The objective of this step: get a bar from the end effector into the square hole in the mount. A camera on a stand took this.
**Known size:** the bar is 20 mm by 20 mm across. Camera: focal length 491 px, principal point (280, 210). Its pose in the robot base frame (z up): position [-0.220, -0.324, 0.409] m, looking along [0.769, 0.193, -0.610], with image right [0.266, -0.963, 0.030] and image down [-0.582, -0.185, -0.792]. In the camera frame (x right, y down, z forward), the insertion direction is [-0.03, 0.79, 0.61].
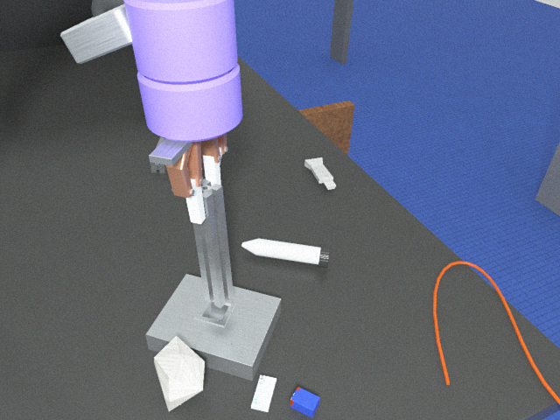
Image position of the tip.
(219, 297)
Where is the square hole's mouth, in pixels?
(215, 309)
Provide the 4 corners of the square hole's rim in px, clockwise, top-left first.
(210, 299), (228, 304), (220, 319), (202, 314)
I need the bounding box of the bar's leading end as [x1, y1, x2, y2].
[204, 287, 233, 308]
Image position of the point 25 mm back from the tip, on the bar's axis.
(217, 279)
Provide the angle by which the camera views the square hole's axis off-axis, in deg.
41
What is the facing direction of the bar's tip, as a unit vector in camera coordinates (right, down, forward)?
[0.01, 0.79, 0.61]
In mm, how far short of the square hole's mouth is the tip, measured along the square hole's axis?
19.3 mm
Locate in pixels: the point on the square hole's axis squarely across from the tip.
(214, 296)
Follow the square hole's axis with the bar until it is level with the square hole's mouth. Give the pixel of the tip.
(220, 310)
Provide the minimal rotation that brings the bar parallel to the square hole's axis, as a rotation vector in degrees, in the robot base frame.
[2, 1, 0]
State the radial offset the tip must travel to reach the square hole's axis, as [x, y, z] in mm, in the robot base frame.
[0.2, 5.0, 0.0]
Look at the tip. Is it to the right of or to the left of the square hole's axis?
right
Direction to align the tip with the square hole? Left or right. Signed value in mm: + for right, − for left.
-4.5
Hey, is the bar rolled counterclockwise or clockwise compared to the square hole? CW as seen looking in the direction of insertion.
clockwise
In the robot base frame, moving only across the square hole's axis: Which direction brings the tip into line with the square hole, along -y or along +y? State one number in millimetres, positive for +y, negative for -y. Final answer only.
5.0
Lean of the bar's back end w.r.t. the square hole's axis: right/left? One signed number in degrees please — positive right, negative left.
-2
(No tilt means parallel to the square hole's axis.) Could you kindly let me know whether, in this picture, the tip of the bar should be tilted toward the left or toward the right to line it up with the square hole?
The tip should be tilted toward the left.
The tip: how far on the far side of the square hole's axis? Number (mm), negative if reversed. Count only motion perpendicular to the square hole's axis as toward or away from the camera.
-2.2
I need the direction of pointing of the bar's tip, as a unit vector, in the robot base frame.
[0.01, -0.04, -1.00]
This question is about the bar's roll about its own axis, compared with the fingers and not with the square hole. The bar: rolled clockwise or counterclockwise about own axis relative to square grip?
clockwise
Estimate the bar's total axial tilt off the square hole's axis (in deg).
2
